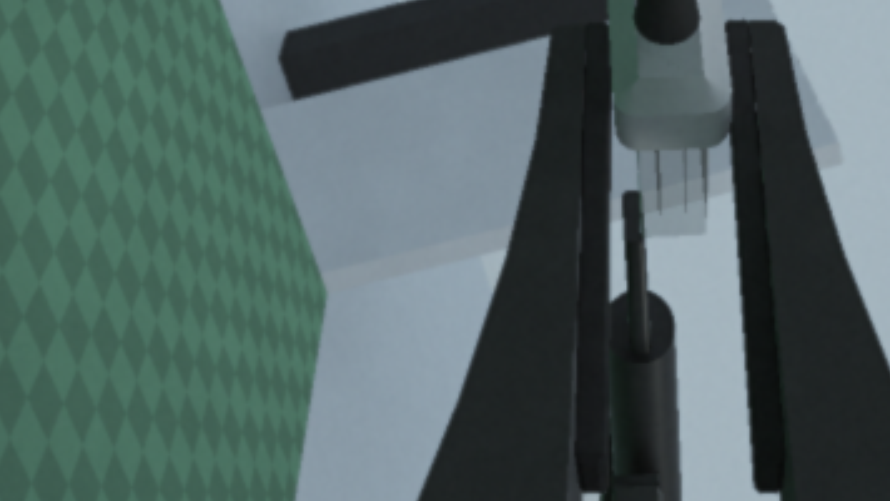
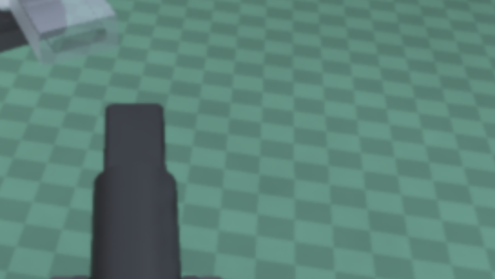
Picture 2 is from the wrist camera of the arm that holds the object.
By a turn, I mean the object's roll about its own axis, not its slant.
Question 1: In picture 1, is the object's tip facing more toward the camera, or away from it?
Toward
